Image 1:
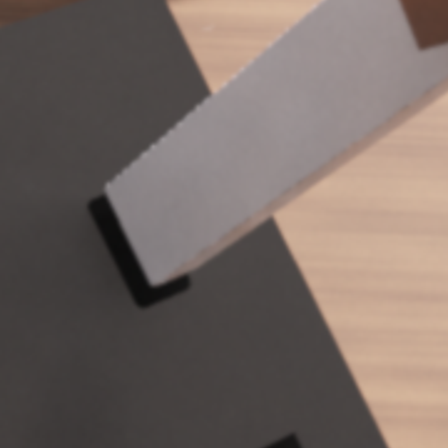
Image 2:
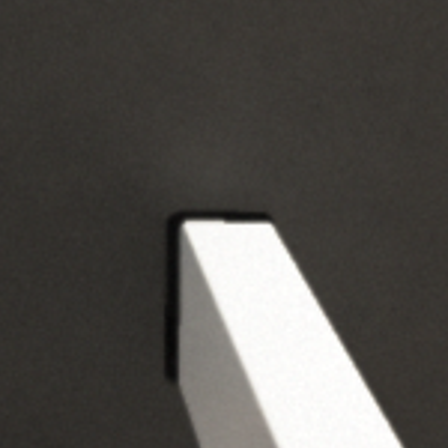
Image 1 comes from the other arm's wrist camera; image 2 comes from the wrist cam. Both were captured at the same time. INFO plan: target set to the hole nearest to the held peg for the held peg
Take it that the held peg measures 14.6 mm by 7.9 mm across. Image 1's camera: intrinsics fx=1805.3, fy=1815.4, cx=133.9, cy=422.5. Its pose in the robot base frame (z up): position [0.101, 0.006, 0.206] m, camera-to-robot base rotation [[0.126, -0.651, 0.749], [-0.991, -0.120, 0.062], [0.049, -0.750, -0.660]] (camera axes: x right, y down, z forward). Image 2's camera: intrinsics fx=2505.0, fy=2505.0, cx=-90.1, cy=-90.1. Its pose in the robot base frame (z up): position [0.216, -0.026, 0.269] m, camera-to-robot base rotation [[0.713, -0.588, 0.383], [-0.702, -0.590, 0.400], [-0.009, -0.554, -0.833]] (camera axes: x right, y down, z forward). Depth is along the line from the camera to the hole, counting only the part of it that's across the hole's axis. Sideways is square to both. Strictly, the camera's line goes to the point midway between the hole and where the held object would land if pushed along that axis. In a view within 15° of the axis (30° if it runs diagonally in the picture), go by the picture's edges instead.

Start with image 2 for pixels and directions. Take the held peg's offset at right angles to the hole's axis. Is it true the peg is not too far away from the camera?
Yes
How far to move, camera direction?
0.8 mm away from the camera.
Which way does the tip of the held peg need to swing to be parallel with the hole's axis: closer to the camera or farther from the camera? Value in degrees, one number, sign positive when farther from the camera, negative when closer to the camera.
0
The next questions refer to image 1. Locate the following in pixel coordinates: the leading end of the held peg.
[148, 230]
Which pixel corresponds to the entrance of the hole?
[139, 244]
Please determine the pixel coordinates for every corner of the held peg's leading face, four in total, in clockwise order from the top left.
[105, 192], [146, 176], [190, 266], [151, 284]
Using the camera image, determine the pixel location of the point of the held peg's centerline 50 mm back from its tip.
[343, 78]
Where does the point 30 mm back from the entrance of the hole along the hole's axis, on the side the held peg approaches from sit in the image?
[244, 163]
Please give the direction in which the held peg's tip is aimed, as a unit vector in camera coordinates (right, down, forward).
[-0.42, 0.24, 0.88]
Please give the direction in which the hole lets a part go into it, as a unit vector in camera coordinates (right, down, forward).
[-0.42, 0.24, 0.87]
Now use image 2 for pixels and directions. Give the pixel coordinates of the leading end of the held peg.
[224, 302]
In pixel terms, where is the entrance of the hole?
[219, 302]
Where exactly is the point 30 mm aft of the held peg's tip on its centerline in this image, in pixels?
[267, 402]
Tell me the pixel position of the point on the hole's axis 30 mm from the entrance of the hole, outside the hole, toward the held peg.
[262, 398]
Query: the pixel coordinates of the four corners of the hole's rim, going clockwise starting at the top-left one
[165, 211], [275, 211], [272, 392], [164, 391]
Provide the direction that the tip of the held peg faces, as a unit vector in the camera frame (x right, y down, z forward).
[0.01, -0.09, 1.00]
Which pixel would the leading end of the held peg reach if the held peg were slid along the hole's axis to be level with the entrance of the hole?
[219, 292]
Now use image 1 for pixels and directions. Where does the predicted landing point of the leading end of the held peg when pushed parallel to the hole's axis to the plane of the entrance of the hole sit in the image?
[136, 239]
